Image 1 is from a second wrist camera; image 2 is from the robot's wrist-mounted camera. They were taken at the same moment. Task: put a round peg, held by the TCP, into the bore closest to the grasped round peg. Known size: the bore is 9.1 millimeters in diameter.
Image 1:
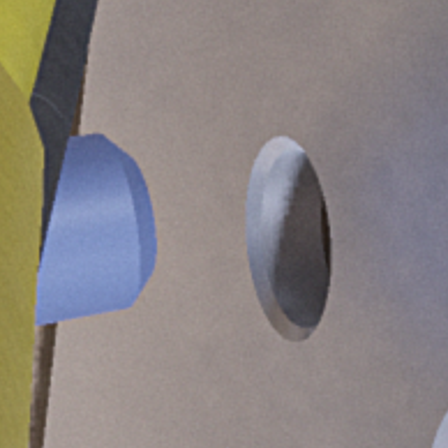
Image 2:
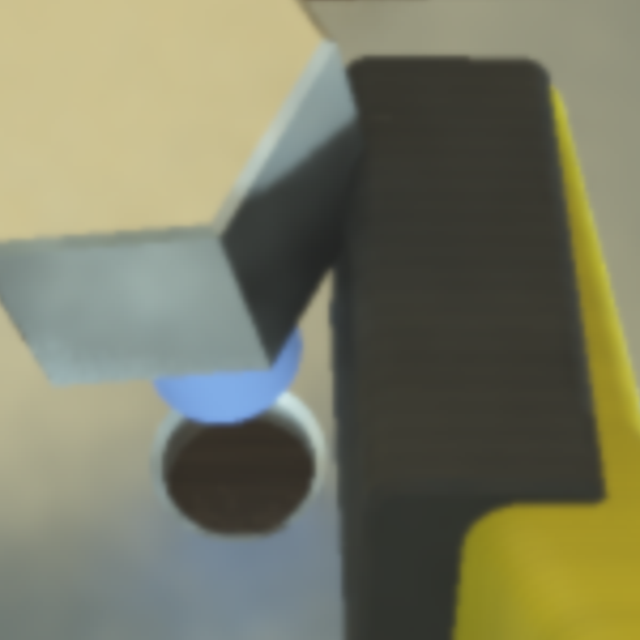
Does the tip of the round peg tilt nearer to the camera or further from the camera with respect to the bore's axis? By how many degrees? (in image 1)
Nearer, 4°
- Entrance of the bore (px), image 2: (238, 460)
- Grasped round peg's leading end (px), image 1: (136, 216)
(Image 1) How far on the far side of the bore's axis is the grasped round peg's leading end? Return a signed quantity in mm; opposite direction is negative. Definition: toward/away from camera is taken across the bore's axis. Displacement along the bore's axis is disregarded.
2.6
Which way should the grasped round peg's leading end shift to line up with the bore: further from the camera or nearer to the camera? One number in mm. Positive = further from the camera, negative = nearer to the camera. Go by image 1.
-2.6
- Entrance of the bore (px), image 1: (286, 239)
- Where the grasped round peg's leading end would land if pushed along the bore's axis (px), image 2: (237, 411)
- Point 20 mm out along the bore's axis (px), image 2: (209, 308)
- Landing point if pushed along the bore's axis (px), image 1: (262, 206)
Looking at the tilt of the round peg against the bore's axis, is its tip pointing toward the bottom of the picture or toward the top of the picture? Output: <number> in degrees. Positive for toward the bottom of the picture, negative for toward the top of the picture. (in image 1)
-5
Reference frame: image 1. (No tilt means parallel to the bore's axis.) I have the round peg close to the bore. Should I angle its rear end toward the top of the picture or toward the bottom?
Top
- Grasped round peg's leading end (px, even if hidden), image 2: (228, 360)
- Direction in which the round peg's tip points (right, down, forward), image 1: [0.92, -0.17, 0.35]
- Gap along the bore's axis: 6.9 mm
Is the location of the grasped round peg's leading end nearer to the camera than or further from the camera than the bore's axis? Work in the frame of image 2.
Further
